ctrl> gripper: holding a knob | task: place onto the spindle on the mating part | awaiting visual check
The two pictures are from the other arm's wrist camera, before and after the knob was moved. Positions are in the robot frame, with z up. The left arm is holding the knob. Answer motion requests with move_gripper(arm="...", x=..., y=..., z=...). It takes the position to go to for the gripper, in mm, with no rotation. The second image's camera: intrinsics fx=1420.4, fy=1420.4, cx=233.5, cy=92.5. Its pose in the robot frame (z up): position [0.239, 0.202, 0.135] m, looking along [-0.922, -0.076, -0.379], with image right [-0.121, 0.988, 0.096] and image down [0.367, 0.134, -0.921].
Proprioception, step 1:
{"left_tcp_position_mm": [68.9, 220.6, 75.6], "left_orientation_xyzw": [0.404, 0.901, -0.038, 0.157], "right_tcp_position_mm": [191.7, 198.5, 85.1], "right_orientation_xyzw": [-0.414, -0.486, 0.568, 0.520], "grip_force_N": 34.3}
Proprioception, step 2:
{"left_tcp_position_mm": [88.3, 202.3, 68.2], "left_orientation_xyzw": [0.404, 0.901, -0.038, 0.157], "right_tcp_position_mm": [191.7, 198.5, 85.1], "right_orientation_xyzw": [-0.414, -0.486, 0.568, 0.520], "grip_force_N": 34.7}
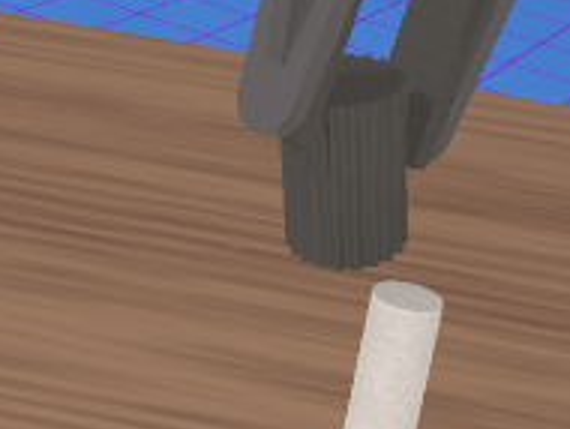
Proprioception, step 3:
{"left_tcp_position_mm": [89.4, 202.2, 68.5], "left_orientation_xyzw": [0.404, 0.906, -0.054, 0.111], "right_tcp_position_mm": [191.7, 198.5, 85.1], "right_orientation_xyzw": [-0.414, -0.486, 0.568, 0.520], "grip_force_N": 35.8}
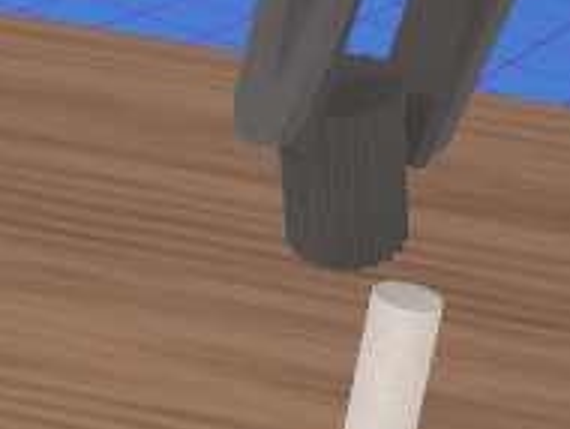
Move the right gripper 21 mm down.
move_gripper(arm="right", x=191.7, y=198.5, z=64.1)
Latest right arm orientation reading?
[-0.414, -0.486, 0.568, 0.520]
